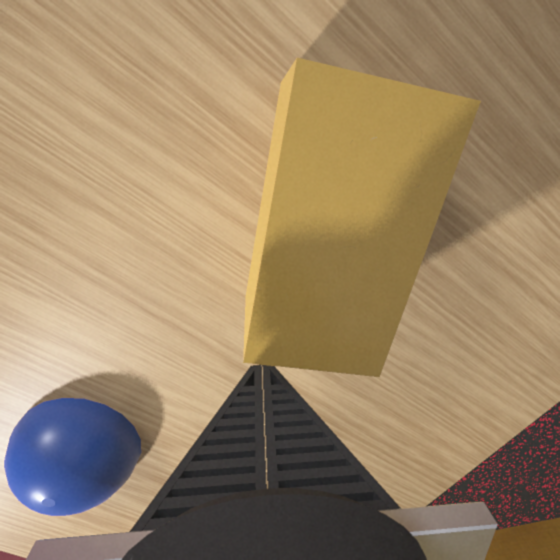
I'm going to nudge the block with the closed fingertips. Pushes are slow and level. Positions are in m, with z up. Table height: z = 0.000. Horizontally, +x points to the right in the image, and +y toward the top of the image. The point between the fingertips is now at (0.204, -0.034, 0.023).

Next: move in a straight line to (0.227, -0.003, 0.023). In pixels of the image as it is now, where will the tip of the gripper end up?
(322, 312)

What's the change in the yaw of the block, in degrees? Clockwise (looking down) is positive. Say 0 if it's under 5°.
-13
